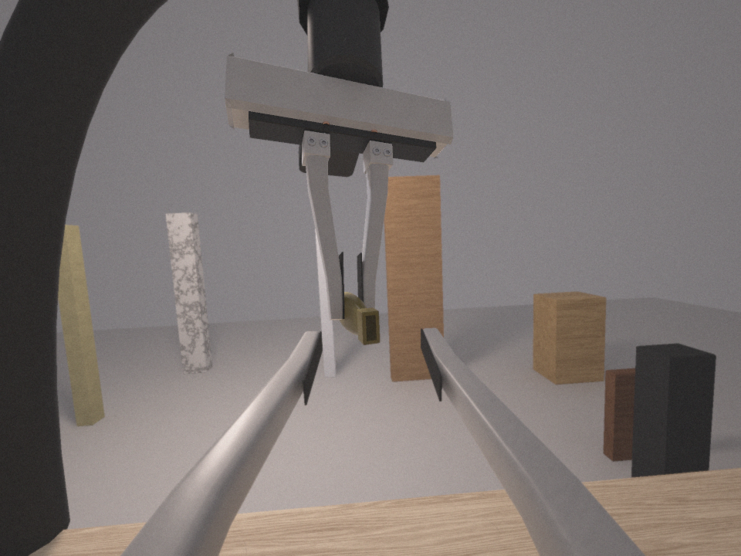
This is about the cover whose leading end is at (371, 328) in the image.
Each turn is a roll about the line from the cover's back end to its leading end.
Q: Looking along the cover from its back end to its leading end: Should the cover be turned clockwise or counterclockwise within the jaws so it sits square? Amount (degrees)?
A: 6° counterclockwise
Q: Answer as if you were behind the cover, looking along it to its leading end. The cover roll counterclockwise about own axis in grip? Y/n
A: no
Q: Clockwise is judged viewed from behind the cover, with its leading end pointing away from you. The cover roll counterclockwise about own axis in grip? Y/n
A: no
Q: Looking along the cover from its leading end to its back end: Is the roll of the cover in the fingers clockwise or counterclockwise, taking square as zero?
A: counterclockwise
